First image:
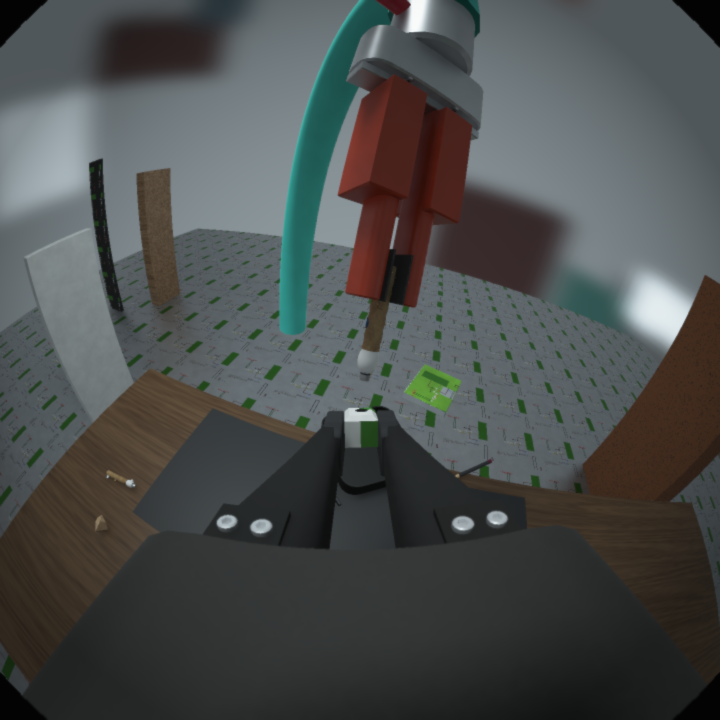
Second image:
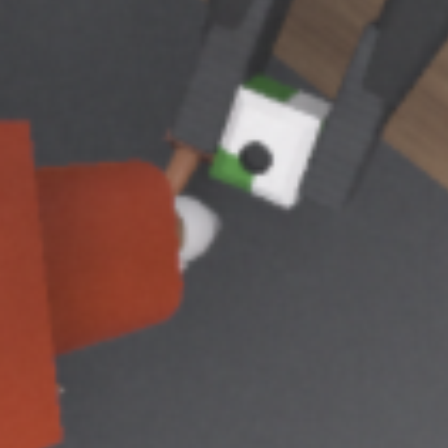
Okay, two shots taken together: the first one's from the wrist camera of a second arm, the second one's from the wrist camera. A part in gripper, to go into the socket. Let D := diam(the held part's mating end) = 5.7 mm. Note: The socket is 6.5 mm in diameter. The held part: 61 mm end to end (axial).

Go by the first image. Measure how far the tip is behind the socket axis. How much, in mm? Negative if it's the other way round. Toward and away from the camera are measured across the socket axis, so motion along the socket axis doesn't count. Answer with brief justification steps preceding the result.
The first image: tip at [364, 379], socket at [361, 410]
The second image: tip at [205, 224], socket at [255, 158]
Let g be the gap along the axis, d the offset away from the first image's camera, and s the offset to the right in the first image
s ≈ 1.6 mm
In the first image it looks 16.4 mm out along the axis: 0.96 g + 0.28 d = 16.4
In the second image it looks 14.2 mm out along the axis: 0.34 g + 0.84 d + 0.42 s = 14.2
Solving: g = 14.0 mm, d = 10.4 mm
Final answer: 10.4
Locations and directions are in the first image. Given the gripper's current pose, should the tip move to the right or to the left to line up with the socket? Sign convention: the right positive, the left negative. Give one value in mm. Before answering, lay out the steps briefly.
Tip at [364, 379], socket at [361, 410]
Gap along the axis ≈ 14.1 mm
Pushed straight in, it lands at [364, 405]
Its miss has a component of 3.1 px to the right
Scale that way ≈ 1.9 px/mm
Offset = 3.1 / 1.9 = 1.6 mm
Final answer: -1.6
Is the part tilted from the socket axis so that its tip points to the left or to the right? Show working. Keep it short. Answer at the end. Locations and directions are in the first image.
Tip at [364, 379]
30 mm back along its center line: [375, 324]
If it were straight, that would be at [363, 323]
The difference has a component of 12.0 px to the right
At about 1.92 px/mm, that's 12.0 / 1.92 = 6.2 mm
Its rear end leans asin(6.2 / 30) = 12° that way, so its tip points to the left
Final answer: Left
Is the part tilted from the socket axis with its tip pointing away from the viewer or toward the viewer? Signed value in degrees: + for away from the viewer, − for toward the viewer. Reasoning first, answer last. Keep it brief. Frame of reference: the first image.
If it were straight, the part would be seen about 80° from end-on
It's seen about 74° from end-on
Its rear end leans 80 - 74 = 6° toward the viewer, so its tip points away from the viewer
Final answer: 6
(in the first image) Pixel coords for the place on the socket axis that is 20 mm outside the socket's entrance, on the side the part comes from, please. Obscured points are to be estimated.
[360, 371]
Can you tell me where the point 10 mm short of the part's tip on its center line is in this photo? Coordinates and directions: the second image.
[178, 229]
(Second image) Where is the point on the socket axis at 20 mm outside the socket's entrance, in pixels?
[224, 184]
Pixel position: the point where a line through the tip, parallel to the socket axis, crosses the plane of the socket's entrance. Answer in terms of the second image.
[227, 203]
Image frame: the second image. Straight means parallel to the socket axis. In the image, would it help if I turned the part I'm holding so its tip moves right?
No
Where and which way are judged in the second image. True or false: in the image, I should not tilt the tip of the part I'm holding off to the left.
False
